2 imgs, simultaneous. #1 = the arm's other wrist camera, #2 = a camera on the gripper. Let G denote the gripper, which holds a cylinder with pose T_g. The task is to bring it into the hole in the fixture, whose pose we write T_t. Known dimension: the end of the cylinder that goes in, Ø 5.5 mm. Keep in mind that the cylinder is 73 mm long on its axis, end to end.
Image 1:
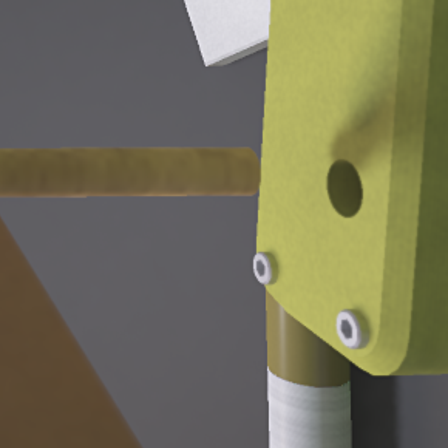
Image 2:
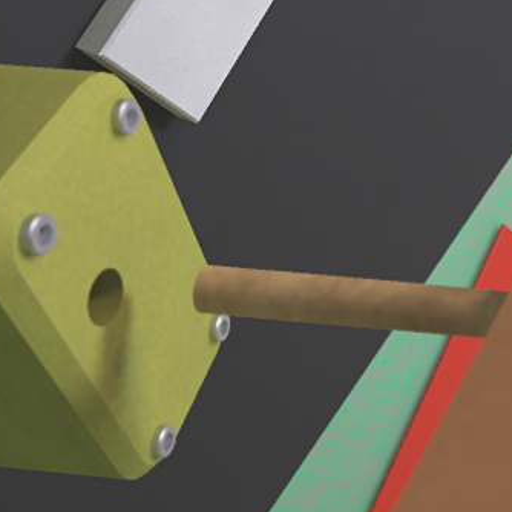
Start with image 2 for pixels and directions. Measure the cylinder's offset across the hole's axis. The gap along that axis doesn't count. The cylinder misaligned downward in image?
No

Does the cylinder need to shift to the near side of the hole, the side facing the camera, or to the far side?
near

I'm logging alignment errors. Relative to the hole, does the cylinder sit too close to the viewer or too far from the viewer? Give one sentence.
It sits too far from the viewer.

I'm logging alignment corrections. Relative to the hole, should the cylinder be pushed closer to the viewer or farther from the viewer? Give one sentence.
It should be pushed closer to the viewer.
